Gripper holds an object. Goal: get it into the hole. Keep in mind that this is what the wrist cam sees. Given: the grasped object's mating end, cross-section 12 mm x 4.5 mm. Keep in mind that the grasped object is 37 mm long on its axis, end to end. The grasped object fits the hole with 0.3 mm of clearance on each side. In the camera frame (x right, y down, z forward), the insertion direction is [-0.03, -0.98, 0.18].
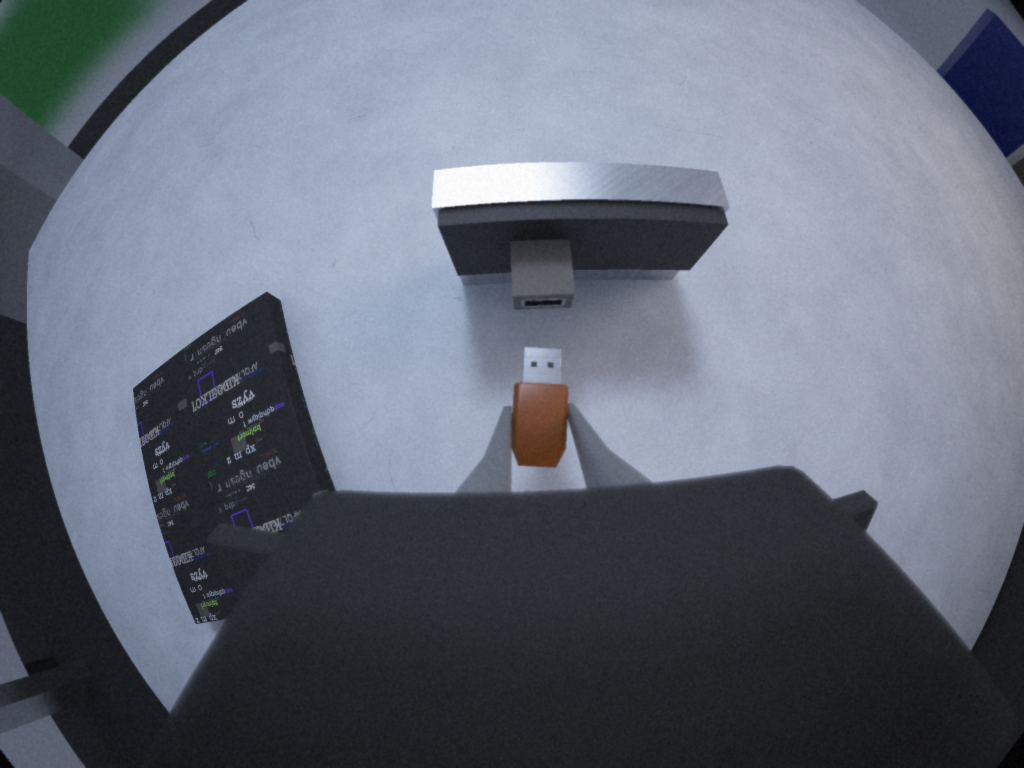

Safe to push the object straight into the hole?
Not yet. Swing the object's tail end 5.1 deg to the right and 2.8 deg away from the viewer, pivoting on its leading end. Move the object 1.2 mm to the right. Then slide it straight in.
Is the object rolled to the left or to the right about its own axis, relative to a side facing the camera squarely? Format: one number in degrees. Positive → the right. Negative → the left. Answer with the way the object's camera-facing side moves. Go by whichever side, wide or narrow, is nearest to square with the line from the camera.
+2.5
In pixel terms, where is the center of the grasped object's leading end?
x=542, y=349
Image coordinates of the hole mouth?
x=543, y=302
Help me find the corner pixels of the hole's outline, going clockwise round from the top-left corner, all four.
x=524, y=300, x=562, y=299, x=561, y=304, x=524, y=306
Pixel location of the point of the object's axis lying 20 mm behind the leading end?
x=539, y=410
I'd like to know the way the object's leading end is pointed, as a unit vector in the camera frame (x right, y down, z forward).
[0.06, -0.97, 0.22]
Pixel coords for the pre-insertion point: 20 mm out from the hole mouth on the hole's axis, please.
x=546, y=361
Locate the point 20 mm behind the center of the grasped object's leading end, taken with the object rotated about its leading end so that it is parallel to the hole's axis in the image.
x=545, y=411
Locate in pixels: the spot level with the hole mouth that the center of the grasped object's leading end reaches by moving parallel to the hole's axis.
x=539, y=302
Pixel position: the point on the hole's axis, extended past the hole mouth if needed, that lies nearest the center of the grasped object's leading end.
x=546, y=349
